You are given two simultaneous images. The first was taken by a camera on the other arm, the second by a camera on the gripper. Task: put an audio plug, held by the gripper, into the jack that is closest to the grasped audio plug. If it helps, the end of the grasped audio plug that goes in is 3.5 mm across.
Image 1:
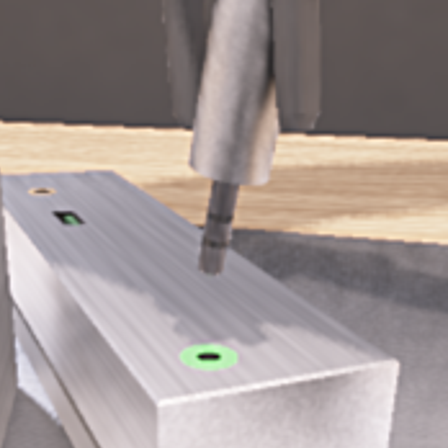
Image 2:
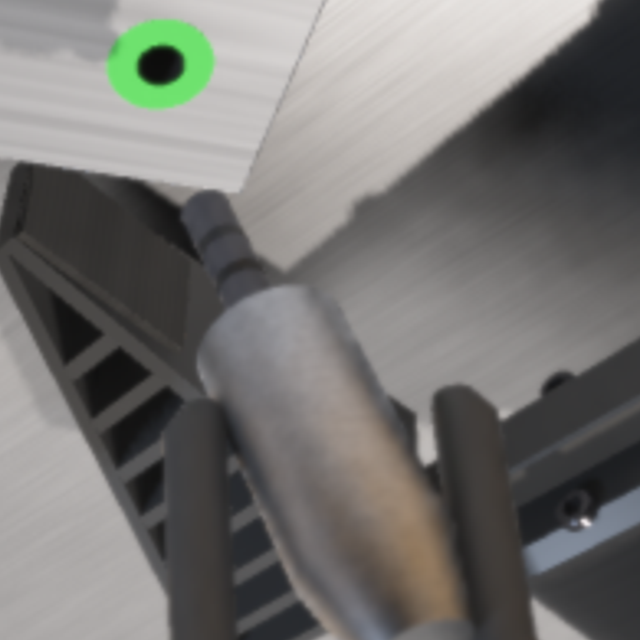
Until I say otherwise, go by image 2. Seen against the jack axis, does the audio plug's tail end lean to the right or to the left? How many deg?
Right, 10°
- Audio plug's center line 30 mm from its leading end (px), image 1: (254, 33)
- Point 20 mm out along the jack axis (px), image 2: (200, 263)
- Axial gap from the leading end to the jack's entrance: 13.1 mm
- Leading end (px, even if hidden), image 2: (203, 204)
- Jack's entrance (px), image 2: (160, 65)
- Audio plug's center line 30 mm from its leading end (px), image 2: (362, 533)
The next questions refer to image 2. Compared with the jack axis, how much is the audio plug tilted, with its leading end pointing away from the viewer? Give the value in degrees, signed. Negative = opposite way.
1
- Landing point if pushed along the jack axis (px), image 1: (207, 362)
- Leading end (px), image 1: (209, 272)
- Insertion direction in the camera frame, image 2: [-0.17, -0.85, 0.50]
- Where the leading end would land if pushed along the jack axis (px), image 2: (176, 79)
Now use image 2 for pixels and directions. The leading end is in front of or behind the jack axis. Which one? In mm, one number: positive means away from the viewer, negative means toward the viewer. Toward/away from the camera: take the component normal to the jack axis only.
1.6
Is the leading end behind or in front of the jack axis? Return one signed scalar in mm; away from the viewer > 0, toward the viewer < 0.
1.6
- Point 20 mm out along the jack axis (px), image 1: (212, 218)
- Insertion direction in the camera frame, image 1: [-0.05, 0.91, 0.42]
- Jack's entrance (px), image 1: (209, 357)
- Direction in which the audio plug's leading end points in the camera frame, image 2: [-0.34, -0.79, 0.51]
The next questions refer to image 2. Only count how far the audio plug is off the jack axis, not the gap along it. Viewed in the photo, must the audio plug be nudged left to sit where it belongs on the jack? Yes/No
Yes
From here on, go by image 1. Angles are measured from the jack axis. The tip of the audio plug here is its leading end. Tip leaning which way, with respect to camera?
Away from the camera.
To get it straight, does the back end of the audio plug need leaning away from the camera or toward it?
Away from the camera
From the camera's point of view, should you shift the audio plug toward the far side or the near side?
The far side
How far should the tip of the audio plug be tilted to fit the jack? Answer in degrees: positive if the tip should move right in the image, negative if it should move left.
+8°
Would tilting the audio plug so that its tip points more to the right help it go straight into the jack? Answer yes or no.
yes
